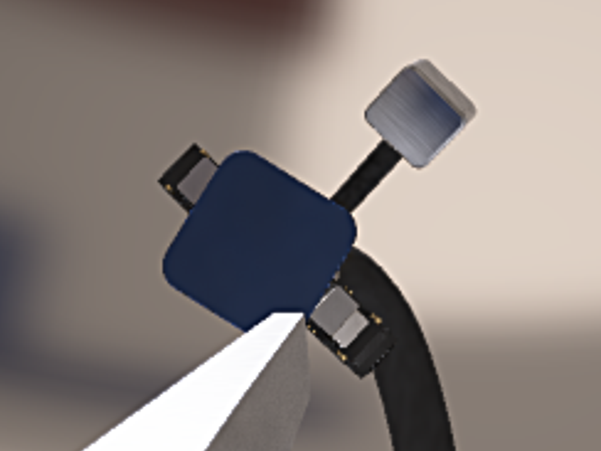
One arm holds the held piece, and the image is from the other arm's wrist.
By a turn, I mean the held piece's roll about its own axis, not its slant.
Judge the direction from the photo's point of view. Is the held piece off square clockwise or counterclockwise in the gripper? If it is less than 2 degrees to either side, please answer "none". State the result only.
counterclockwise
